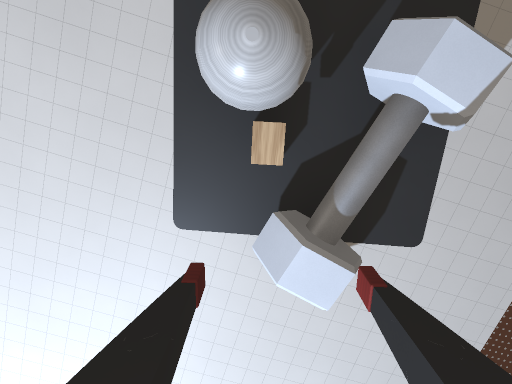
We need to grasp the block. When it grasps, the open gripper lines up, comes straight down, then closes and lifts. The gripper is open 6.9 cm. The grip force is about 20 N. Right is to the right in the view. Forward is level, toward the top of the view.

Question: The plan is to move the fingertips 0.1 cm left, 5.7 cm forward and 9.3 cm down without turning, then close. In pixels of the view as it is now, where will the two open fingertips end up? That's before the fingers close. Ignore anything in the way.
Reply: (225, 136) and (320, 137)

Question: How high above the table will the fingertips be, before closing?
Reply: 0.7 cm

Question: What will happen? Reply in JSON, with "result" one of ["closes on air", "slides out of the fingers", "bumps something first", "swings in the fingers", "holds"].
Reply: {"result": "holds"}

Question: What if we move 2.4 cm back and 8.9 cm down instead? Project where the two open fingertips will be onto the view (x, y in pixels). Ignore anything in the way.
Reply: (228, 241) and (316, 242)

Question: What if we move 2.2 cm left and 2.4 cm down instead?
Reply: (173, 250) and (301, 253)

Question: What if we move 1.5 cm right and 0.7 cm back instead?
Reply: (237, 288) and (387, 291)
